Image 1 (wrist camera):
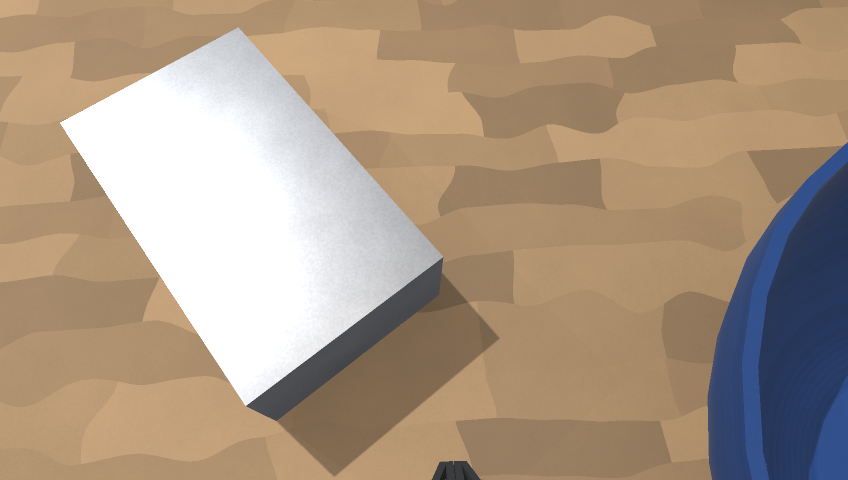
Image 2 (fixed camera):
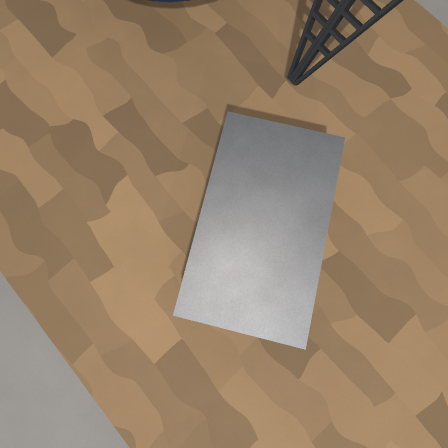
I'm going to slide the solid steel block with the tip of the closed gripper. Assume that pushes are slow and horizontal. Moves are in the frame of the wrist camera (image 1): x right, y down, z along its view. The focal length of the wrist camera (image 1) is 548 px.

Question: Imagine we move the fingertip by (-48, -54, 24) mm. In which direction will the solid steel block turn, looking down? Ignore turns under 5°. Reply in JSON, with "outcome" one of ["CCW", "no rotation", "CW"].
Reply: {"outcome": "no rotation"}
